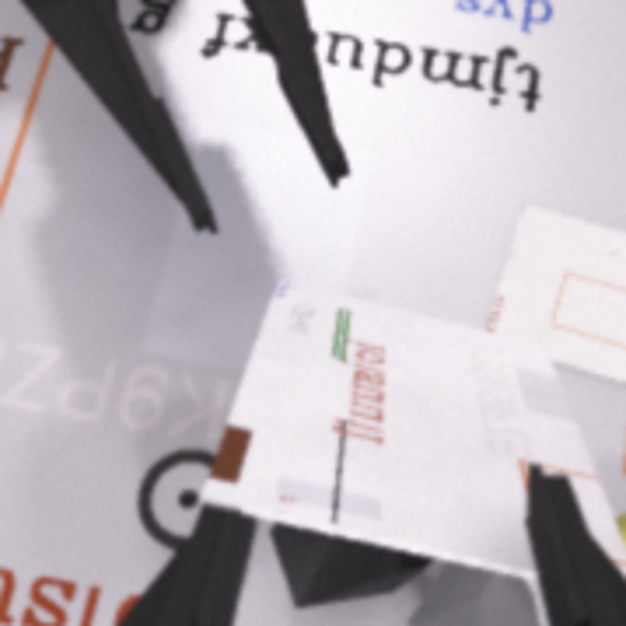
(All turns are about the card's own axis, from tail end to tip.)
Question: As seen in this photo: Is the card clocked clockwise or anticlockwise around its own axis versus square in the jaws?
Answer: clockwise

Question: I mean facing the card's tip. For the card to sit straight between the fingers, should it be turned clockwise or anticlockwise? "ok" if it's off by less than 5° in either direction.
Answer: clockwise

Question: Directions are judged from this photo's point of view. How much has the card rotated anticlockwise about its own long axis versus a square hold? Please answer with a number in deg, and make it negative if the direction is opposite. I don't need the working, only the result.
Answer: -15
